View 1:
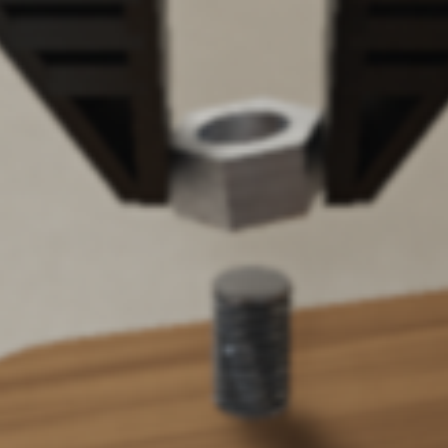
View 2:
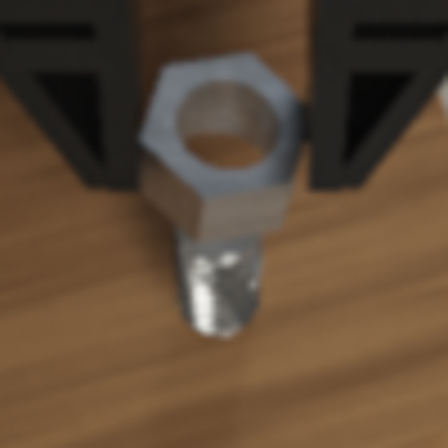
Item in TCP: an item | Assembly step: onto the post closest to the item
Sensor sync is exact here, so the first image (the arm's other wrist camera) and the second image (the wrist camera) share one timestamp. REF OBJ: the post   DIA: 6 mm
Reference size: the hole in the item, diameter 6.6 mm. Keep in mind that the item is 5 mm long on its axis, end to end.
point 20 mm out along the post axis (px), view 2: (217,21)
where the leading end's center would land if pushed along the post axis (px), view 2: (219,226)
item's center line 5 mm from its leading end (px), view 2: (227,126)
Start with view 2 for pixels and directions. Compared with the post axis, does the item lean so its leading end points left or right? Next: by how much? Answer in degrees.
6° left
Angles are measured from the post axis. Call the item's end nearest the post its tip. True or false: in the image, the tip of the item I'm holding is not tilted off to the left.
False
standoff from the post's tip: 6 mm
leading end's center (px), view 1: (251,201)
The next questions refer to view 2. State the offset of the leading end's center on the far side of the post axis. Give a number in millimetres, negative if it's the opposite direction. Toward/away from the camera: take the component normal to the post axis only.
0
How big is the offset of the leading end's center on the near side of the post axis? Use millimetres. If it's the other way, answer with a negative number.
0
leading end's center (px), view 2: (219,175)
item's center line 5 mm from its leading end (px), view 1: (243,129)
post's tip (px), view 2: (218,223)
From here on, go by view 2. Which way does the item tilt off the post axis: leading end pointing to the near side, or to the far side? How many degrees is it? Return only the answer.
0°
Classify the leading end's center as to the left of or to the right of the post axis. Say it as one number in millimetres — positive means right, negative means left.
0
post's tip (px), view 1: (251,281)
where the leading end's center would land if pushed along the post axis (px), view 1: (251,280)
